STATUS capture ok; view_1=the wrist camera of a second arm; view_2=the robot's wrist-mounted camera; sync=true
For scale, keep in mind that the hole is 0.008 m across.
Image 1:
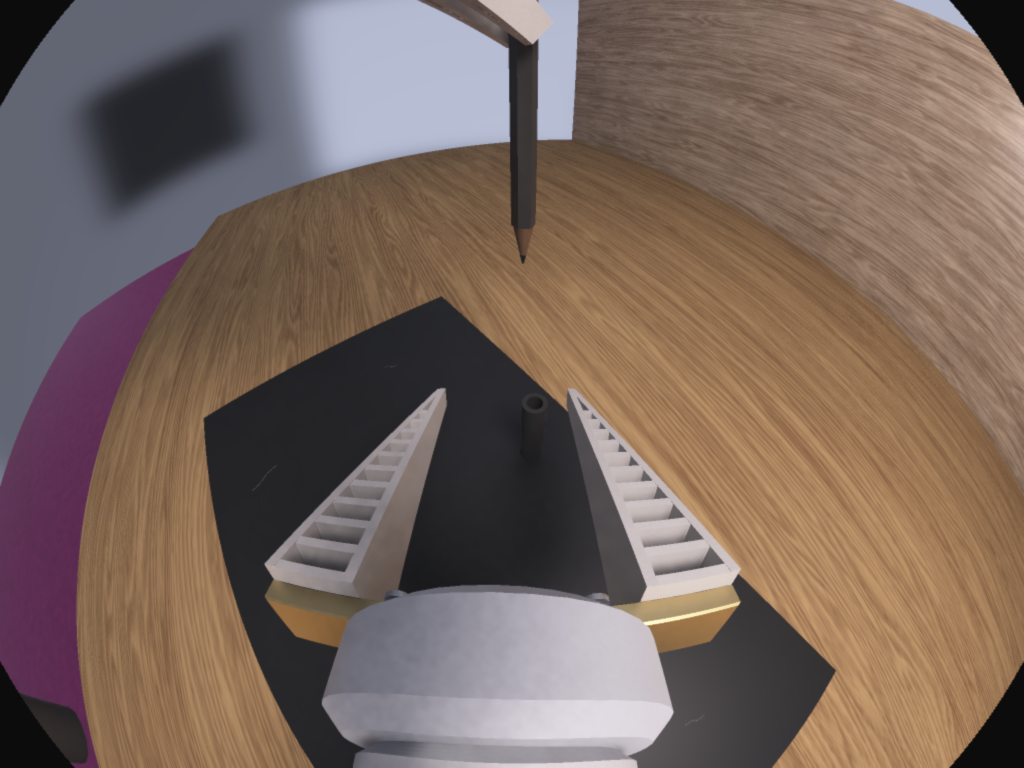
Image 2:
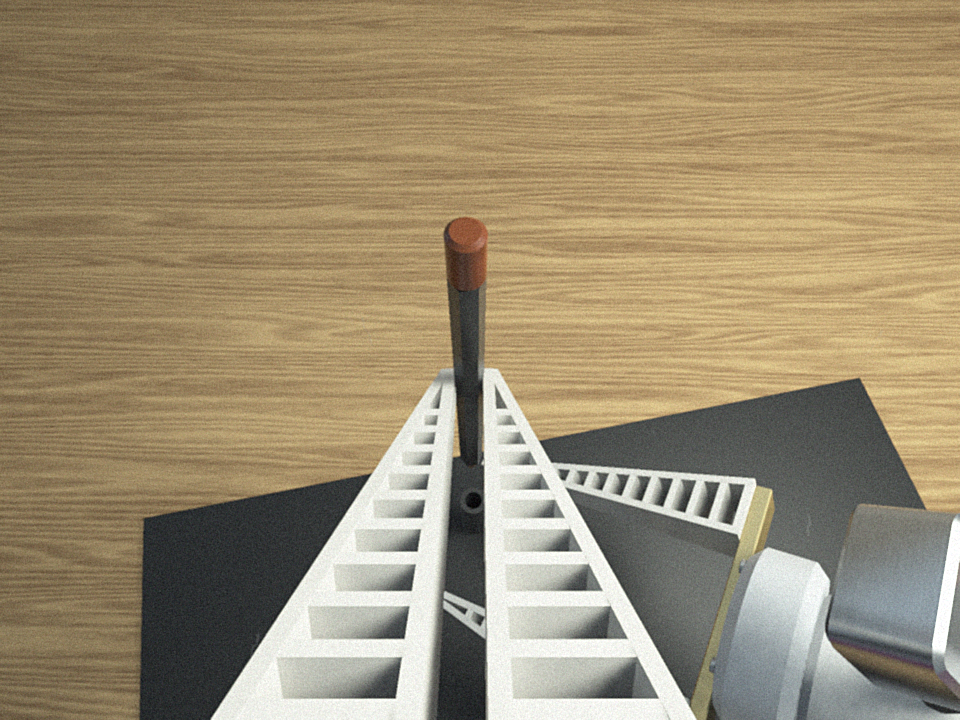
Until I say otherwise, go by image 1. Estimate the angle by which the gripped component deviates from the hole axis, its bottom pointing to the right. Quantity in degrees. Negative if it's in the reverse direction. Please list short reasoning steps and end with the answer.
Bottom at (523,263)
50 mm back along its center line: (523,109)
If it were straight, that would be at (525,109)
The difference has a component of 2.2 px to the left
At about 3.77 px/mm, that's 2.2 / 3.77 = 0.6 mm
Its upper end leans asin(0.6 / 50) = 1° that way, so its bottom points to the right
Final answer: +1
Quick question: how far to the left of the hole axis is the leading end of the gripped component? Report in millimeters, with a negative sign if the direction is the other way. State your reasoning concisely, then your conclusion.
Bottom at (523,263), hole at (534,403)
Gap along the axis ≈ 77.0 mm
Pushed straight in, it lands at (519,409)
Its miss has a component of 15.2 px to the left
Scale that way ≈ 2.09 px/mm
Offset = 15.2 / 2.09 = 7.3 mm
Final answer: +7.3
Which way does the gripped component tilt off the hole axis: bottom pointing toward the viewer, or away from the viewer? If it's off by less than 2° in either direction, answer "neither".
neither
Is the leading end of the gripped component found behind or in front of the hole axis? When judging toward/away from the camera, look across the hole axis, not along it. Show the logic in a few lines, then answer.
Image 1: bottom at (523,263), hole at (534,403)
Image 2: bottom at (471,468), hole at (473,500)
Let g be the gap along the axis, d the offset away from image 1's camera, and s the offset to the right in image 1
s ≈ -7.3 mm
In image 1 it looks 45.1 mm out along the axis: 0.63 g + 0.78 d + 0.03 s = 45.1
In image 2 it looks -0.3 mm across the axis (right is positive): -0.85 d + 0.53 s = -0.3
Solving: g = 77.1 mm, d = -4.2 mm
Final answer: In front
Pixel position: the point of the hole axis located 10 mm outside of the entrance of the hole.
(536,389)
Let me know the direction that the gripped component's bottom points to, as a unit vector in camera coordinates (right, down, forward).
[0.01, 0.66, 0.75]
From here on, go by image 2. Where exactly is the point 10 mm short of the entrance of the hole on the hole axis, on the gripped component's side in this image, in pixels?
(473,494)
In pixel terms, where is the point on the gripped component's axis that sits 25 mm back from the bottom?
(470,445)
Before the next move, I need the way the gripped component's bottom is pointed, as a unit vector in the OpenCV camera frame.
[0.00, 0.43, 0.90]
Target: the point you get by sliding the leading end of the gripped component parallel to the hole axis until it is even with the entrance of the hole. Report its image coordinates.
(473,518)
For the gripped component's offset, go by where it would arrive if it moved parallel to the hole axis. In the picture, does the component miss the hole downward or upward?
It misses downward in the picture.
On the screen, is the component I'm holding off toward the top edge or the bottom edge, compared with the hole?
bottom
